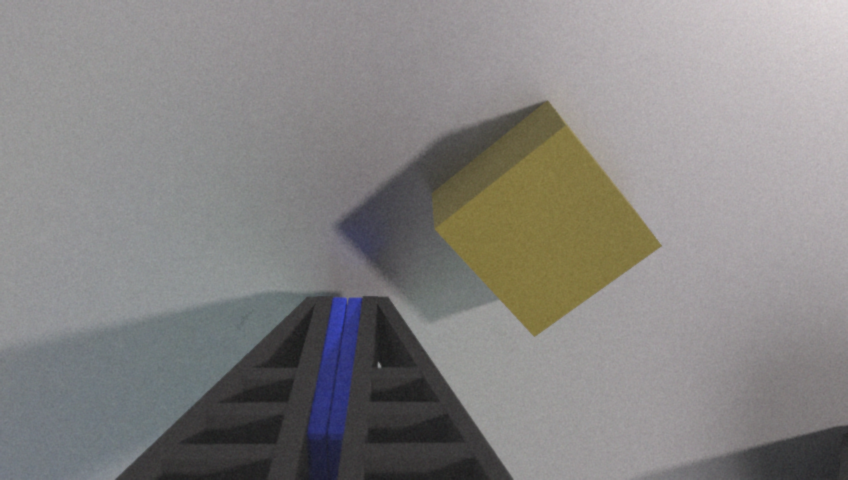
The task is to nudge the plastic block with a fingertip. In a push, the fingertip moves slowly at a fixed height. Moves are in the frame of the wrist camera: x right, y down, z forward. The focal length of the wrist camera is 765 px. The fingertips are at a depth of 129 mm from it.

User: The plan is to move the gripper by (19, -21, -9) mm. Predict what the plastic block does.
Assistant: It slides, and turns clockwise by about 40° (seen from above).
